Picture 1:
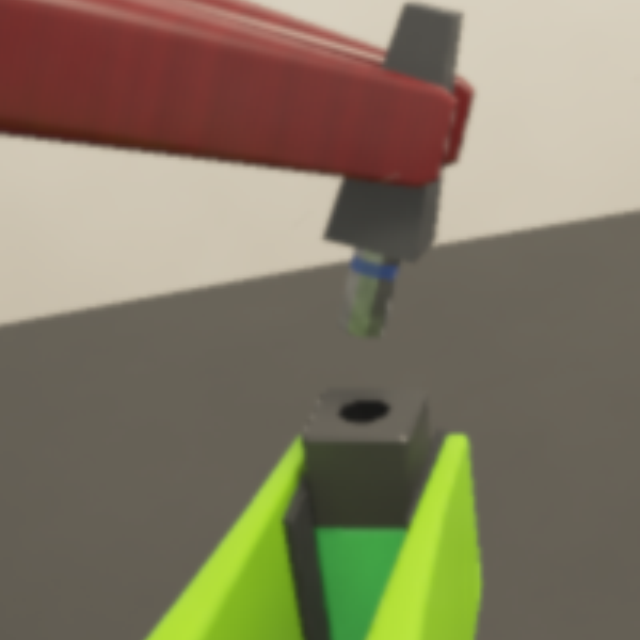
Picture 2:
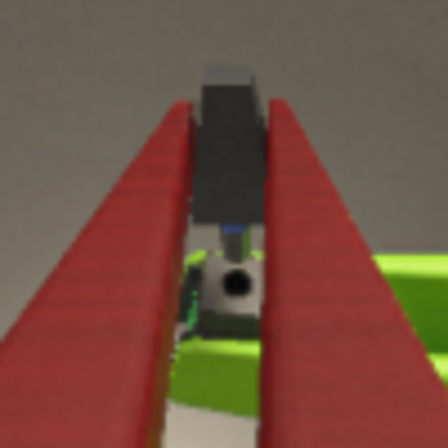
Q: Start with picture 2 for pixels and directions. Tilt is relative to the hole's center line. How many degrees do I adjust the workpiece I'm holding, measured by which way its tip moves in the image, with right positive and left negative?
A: -13.7°
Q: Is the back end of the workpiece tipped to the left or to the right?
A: left
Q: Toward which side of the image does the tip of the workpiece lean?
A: Right
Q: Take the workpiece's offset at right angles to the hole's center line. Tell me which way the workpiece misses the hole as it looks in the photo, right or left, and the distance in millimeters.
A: Left, 1 millimeter
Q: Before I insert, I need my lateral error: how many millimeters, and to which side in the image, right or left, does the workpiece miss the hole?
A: 1 mm, left
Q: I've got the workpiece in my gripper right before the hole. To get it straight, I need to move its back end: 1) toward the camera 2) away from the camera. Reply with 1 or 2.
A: 1
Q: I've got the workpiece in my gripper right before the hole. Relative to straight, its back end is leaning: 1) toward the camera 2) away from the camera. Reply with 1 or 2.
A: 2
